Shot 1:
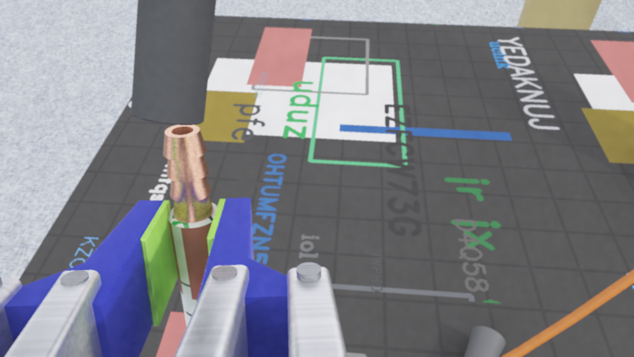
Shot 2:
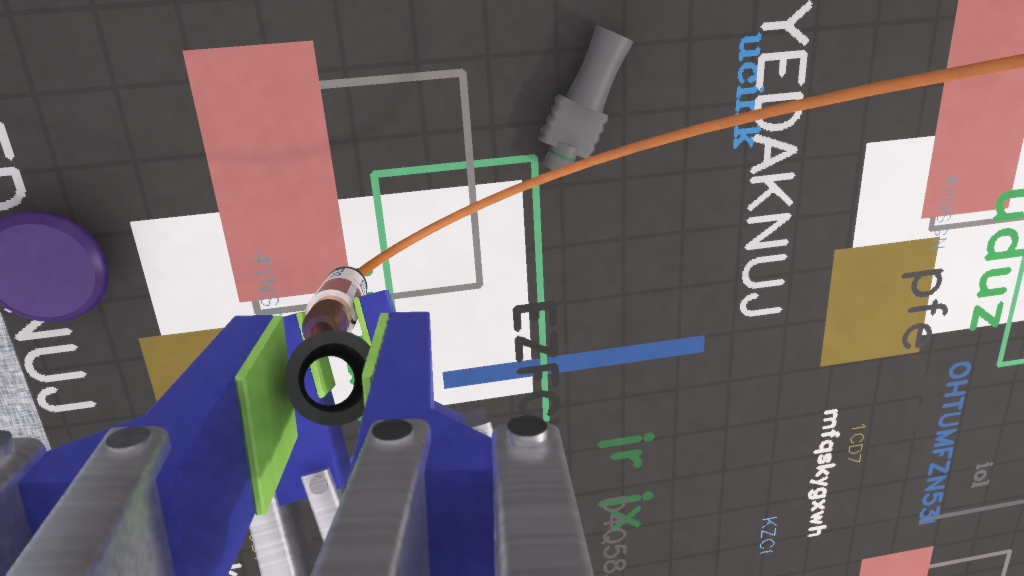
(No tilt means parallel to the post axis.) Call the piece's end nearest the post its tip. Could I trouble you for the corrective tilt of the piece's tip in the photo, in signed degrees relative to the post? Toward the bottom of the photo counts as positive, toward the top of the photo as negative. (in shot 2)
-15°
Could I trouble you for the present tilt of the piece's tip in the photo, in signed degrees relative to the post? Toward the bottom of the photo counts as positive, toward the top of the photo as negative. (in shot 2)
+15°
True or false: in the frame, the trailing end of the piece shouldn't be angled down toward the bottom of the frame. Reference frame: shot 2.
False
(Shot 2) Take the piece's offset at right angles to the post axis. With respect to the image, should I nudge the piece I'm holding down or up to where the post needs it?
up
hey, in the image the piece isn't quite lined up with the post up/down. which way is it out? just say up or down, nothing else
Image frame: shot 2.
down
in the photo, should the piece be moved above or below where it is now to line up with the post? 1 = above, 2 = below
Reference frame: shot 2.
1
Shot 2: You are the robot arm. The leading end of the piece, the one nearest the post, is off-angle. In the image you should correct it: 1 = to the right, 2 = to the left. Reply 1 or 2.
1
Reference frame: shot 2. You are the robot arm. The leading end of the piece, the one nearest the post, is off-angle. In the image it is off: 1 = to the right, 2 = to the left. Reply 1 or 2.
2
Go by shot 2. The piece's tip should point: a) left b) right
b
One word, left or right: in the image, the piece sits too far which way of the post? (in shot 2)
right
